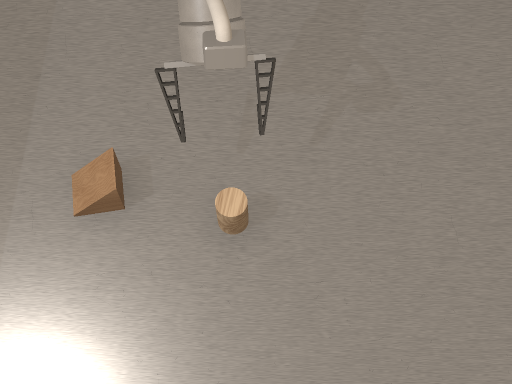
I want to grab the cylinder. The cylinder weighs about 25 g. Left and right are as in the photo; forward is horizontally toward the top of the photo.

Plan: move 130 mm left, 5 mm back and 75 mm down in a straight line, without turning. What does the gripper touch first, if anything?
The wedge
